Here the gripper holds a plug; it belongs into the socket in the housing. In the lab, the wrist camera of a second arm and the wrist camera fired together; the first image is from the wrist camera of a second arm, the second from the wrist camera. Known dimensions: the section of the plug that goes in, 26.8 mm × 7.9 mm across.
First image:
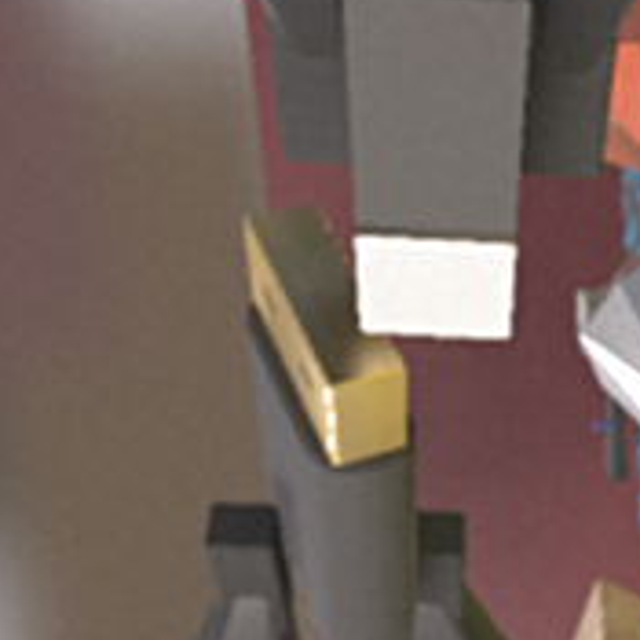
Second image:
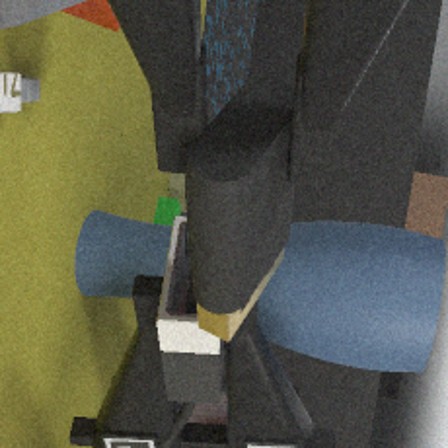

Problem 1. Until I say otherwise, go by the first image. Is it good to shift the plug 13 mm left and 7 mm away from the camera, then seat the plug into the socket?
No. That move goes the wrong way. Tilt the plug's rear end 4° away from the camera, pivoting on its leading end. Roll it 25° counterclockwise, as seen from its rear end. Move the plug 13 mm right and 7 mm away from the camera. Then guide it straight in.
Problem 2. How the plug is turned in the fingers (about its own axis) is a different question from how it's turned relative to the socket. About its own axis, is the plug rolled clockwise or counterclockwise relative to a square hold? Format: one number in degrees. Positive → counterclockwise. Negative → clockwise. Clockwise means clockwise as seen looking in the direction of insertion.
-25
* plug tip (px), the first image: (321, 288)
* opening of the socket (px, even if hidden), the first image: (443, 218)
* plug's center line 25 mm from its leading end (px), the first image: (334, 451)
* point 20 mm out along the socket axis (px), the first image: (441, 348)
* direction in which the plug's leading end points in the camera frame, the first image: [0.09, -0.64, -0.76]
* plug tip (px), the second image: (242, 292)
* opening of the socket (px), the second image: (195, 267)
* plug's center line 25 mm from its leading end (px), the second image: (243, 222)
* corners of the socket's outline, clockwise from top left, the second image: (183, 223), (218, 226), (207, 314), (170, 312)
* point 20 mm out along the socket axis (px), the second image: (191, 208)
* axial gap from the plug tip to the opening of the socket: 3 mm
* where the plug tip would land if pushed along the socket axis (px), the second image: (242, 298)
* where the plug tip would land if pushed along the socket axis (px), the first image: (319, 270)
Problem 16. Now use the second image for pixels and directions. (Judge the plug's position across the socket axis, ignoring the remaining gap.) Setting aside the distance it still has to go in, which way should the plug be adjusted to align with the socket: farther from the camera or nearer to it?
Farther
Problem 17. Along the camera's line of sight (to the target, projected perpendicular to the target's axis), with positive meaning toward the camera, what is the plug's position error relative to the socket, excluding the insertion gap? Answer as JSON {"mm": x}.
{"mm": 10}
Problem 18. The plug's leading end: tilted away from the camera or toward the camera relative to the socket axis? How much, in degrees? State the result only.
4° away
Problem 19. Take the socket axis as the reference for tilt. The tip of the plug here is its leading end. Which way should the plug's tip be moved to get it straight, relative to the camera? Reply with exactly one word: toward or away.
toward
